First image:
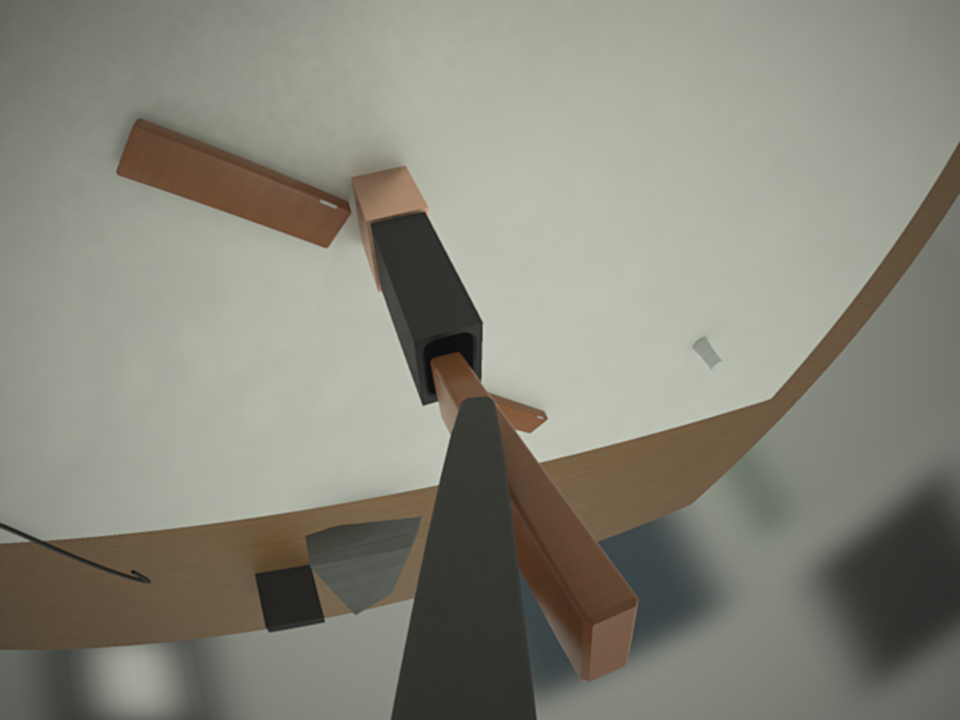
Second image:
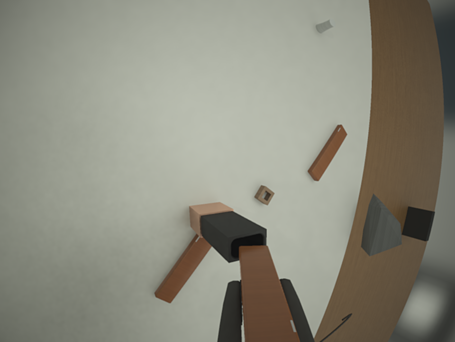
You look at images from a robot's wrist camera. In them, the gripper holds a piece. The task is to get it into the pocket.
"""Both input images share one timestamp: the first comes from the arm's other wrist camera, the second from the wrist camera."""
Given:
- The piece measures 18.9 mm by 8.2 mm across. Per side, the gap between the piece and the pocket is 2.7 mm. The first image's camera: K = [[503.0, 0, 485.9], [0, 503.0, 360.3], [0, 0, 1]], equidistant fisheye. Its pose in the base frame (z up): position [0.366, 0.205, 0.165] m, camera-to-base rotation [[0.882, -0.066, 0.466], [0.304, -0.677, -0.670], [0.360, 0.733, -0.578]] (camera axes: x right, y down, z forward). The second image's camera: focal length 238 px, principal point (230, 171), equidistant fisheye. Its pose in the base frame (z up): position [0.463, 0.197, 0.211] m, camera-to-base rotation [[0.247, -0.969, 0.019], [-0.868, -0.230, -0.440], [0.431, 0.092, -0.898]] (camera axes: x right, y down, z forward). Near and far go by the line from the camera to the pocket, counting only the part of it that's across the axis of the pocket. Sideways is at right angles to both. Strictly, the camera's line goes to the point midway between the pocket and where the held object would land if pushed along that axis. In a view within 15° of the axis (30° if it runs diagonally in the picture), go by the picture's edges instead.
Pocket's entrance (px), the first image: (450, 367)
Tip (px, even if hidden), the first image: (450, 385)
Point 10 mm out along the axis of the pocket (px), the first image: (462, 395)
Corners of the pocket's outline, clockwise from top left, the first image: (423, 344), (474, 330), (474, 386), (429, 399)
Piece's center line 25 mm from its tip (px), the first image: (478, 433)
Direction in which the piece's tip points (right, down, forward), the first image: [-0.32, -0.39, 0.86]
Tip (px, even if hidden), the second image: (253, 250)
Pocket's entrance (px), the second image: (248, 246)
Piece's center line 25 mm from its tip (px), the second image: (257, 270)
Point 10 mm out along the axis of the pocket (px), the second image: (256, 251)
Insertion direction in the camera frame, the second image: [-0.43, -0.09, 0.90]
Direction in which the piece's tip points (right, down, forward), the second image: [0.00, -0.13, 0.99]
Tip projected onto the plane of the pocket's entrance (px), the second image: (249, 248)
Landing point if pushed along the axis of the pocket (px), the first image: (444, 371)
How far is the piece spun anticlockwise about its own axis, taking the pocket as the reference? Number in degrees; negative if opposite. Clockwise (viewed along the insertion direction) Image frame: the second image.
-1
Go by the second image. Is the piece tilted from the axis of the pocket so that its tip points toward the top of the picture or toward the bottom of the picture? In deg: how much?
18 degrees up
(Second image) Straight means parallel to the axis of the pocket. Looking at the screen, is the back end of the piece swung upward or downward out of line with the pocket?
downward
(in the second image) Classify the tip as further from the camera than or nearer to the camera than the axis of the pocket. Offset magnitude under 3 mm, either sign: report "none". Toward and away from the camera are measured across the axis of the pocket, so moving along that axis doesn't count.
none
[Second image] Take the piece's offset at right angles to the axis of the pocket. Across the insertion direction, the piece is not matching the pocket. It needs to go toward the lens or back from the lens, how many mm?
Toward the lens, 2 mm.
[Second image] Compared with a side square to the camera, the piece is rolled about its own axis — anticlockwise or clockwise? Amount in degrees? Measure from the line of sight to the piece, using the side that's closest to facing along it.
11 degrees clockwise
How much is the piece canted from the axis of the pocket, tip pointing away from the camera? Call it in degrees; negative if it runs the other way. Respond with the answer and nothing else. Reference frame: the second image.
19
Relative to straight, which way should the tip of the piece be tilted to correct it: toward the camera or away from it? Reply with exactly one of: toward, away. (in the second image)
toward
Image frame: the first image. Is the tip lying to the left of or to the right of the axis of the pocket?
Left
